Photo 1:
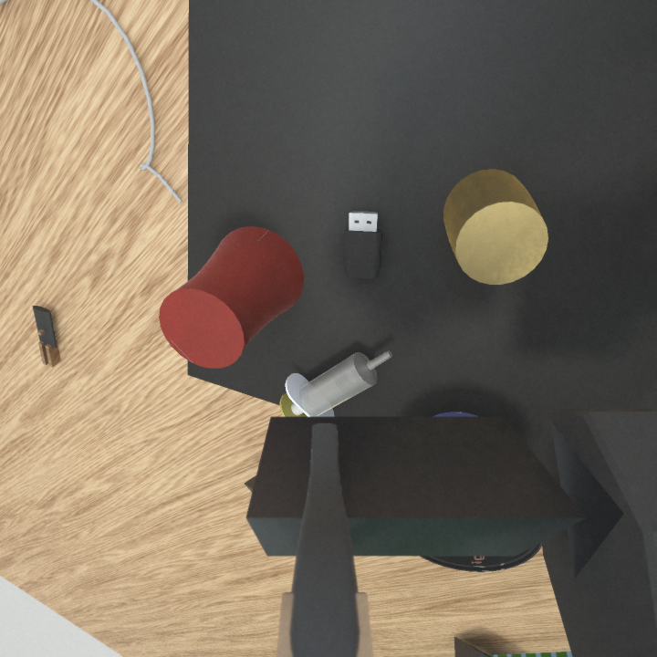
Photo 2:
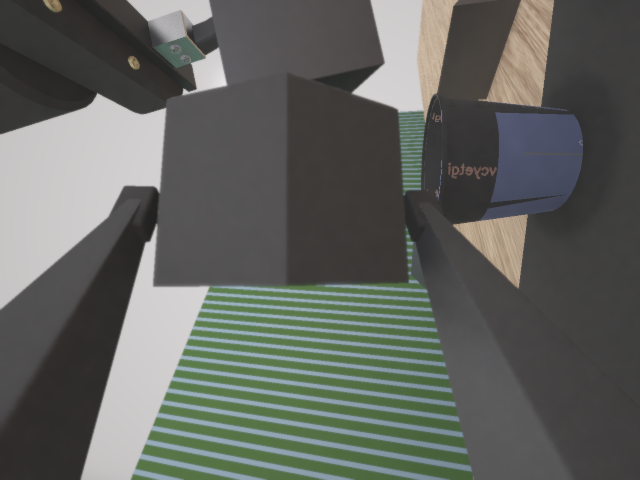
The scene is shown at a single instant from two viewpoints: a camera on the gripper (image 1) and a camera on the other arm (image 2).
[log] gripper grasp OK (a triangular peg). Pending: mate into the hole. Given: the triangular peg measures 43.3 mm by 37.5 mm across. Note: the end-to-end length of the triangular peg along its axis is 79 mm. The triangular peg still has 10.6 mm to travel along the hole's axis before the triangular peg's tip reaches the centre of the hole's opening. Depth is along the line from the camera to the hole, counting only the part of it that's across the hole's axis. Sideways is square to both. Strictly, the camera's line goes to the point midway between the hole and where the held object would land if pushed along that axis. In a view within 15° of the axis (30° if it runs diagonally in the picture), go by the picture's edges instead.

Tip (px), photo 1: (529, 493)
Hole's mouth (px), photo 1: (578, 500)
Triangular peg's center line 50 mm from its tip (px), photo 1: (360, 493)
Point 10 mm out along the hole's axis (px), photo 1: (538, 498)
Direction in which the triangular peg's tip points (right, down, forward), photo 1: [1.00, 0.00, 0.00]
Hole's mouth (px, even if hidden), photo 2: (290, 128)
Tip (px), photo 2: (308, 101)
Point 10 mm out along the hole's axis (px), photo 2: (290, 97)
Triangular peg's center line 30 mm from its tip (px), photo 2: (288, 10)
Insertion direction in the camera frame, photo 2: [0.01, 0.99, -0.16]
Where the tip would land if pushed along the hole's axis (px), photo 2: (309, 132)
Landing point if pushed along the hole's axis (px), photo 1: (569, 494)

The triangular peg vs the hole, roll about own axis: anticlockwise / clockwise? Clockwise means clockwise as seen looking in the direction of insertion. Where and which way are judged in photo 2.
Clockwise

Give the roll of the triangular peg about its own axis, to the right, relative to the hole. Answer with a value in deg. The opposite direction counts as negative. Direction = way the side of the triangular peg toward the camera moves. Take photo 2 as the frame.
-7

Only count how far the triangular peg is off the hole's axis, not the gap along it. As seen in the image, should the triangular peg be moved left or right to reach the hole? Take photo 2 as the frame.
Left

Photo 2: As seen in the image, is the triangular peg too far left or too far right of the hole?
Too far right

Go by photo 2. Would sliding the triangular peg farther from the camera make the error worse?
Yes

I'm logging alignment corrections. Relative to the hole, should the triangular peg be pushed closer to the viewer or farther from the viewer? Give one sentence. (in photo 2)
It should be pushed closer to the viewer.

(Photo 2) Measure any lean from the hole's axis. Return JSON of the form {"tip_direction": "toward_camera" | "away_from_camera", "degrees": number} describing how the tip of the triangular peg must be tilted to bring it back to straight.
{"tip_direction": "toward_camera", "degrees": 6}

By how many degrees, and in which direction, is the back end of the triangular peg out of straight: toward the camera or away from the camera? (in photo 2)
6°, toward the camera

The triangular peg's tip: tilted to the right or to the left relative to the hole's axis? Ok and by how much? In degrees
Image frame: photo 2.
Right, 12°

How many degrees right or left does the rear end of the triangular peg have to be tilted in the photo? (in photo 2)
12° right.

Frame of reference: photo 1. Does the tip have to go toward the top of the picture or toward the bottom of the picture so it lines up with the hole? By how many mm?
Down, 1.4 mm
